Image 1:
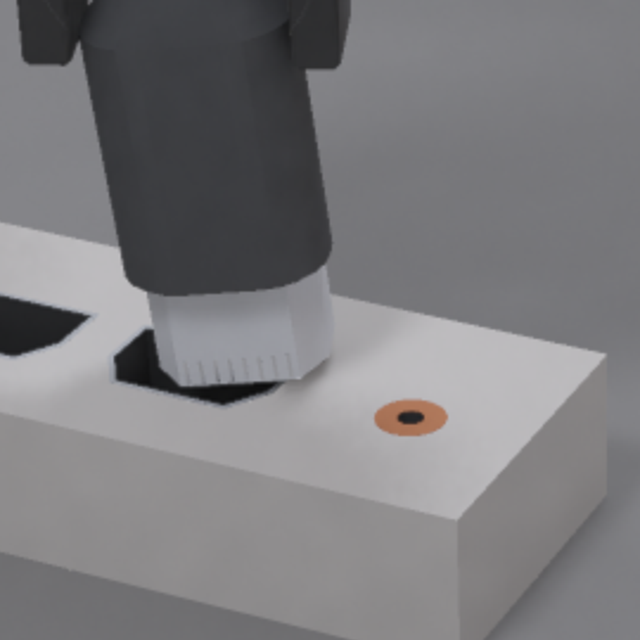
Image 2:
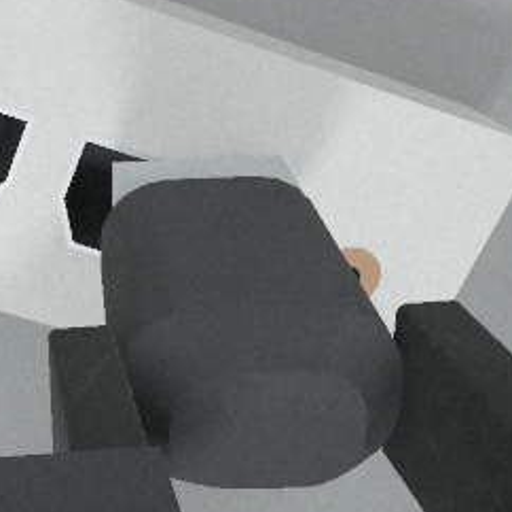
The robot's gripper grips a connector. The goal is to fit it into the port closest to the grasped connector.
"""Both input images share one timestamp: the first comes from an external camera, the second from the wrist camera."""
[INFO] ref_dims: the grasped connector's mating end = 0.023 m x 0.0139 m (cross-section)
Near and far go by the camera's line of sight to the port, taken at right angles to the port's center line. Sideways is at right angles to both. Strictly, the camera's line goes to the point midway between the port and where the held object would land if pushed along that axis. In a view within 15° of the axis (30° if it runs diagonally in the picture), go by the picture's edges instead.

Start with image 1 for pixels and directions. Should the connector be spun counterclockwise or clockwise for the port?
Clockwise

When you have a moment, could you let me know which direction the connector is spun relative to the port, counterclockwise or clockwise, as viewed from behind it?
Counterclockwise

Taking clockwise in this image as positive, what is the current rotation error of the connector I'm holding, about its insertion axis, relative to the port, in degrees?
-22°

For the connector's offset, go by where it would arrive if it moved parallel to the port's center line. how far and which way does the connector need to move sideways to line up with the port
7 mm left

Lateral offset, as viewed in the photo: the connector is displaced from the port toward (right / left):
Right

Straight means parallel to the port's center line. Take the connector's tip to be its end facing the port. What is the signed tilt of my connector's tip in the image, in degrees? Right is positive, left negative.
6°

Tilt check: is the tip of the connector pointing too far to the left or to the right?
right

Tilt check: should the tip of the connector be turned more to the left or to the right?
left
